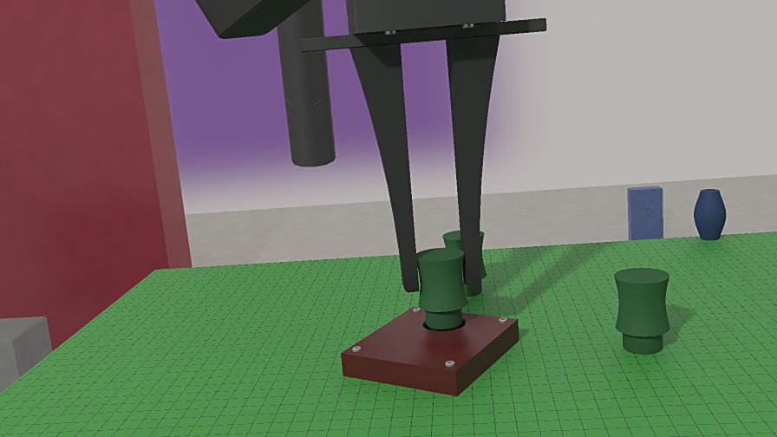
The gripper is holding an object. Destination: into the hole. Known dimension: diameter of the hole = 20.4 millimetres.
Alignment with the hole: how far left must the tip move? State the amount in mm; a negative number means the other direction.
0
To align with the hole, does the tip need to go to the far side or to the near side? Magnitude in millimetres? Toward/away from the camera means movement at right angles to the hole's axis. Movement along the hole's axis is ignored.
0 mm
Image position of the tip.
[444, 323]
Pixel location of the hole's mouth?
[444, 323]
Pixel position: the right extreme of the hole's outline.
[464, 321]
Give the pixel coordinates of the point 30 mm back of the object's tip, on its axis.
[440, 265]
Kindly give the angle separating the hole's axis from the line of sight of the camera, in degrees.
70°
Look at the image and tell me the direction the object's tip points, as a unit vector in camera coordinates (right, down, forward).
[0.08, 0.97, 0.22]
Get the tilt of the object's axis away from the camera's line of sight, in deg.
70°
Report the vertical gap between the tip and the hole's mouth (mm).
0 mm
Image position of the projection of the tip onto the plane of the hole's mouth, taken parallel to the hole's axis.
[444, 323]
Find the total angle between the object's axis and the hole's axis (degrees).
0°
